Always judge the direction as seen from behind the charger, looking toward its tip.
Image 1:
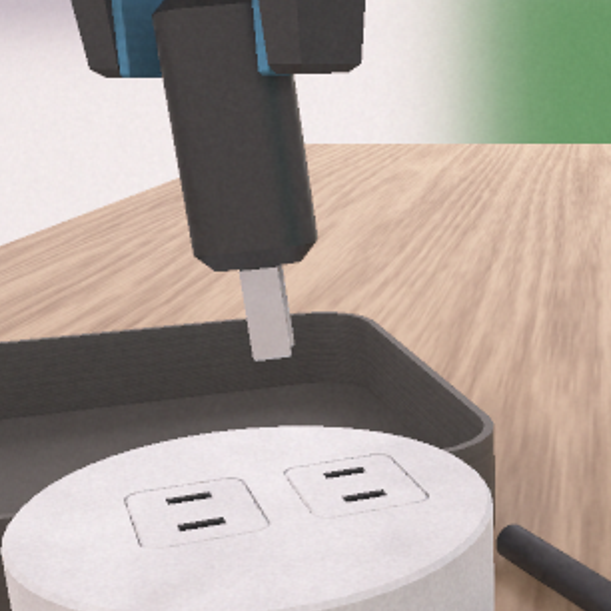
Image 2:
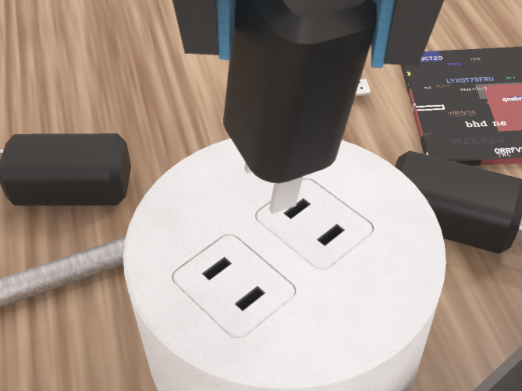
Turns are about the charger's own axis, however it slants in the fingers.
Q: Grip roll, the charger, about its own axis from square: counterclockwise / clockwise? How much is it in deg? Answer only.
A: Counterclockwise, 31.6 degrees
